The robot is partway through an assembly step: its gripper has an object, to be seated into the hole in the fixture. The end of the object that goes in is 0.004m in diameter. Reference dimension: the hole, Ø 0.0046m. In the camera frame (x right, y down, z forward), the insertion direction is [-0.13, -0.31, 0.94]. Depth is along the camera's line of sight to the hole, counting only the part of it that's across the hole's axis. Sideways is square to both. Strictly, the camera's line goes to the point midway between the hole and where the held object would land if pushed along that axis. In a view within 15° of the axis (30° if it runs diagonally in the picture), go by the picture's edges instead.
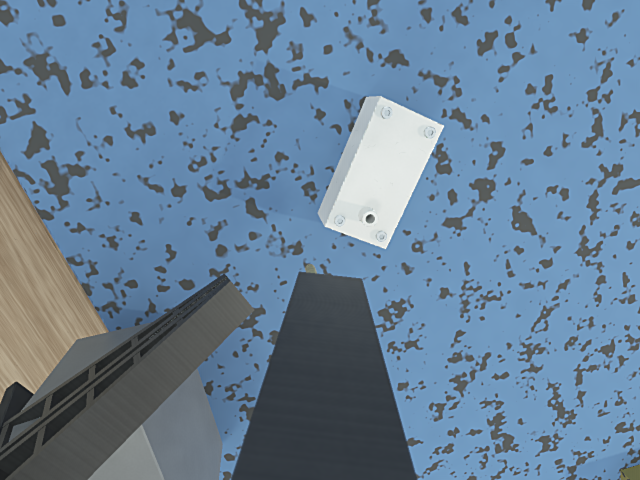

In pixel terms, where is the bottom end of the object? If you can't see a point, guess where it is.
[310, 268]
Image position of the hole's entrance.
[370, 218]
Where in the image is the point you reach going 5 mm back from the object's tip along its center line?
[311, 271]
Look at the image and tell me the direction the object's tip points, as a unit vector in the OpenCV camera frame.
[-0.11, -0.20, 0.97]
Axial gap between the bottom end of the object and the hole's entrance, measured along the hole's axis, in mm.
28 mm
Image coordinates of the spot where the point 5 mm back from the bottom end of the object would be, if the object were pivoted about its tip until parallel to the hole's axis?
[311, 273]
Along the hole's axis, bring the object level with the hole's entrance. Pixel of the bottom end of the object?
[303, 246]
